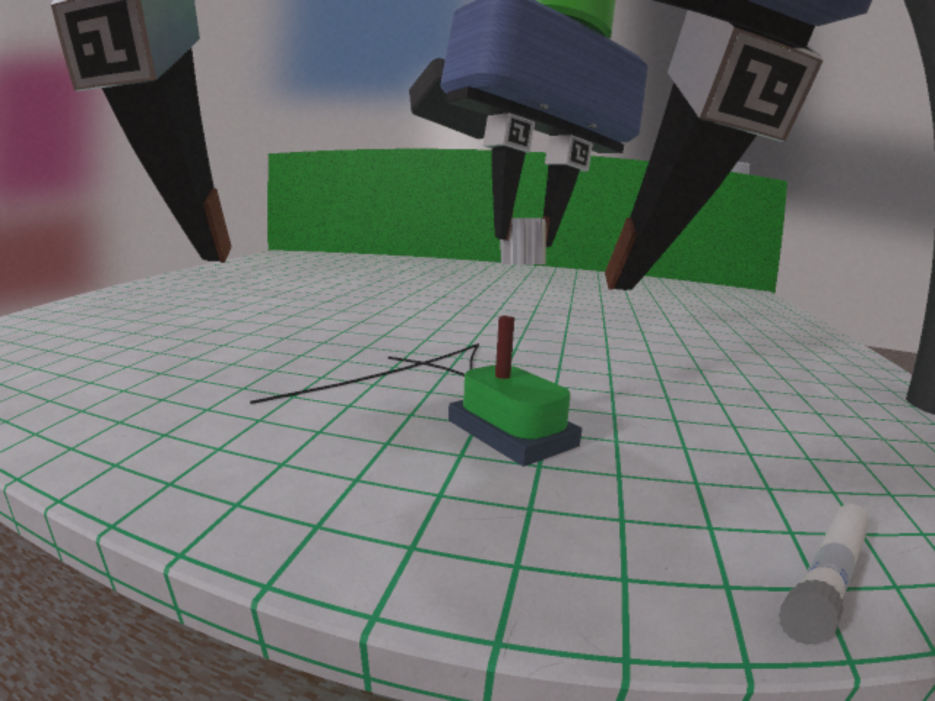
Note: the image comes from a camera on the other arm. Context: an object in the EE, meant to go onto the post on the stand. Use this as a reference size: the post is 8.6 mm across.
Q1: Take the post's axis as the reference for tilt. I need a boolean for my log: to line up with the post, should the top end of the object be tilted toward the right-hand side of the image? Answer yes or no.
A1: yes
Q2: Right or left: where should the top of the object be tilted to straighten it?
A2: right
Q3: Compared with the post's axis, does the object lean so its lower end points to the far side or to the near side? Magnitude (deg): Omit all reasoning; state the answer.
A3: 5° to the near side
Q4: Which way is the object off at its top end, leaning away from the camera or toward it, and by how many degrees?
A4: Away from the camera, 5°
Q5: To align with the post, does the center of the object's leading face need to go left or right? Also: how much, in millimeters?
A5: 7.0 mm left
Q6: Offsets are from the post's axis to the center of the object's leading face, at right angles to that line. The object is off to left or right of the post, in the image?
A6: Right
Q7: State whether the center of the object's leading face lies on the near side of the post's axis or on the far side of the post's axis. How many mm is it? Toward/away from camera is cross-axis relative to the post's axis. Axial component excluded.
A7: Can't tell exactly from this view: probably between 5.0 mm to the near side and 10.0 mm to the far side. I'd look again from closer, or from another side.
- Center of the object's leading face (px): (523, 263)
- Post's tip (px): (506, 317)
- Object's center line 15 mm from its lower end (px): (523, 235)
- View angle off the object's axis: 88°
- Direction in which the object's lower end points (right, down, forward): [0.02, 0.98, 0.19]
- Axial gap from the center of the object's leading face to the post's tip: 28.6 mm
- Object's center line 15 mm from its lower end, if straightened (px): (525, 235)
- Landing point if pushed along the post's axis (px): (519, 316)
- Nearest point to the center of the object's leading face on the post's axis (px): (510, 264)
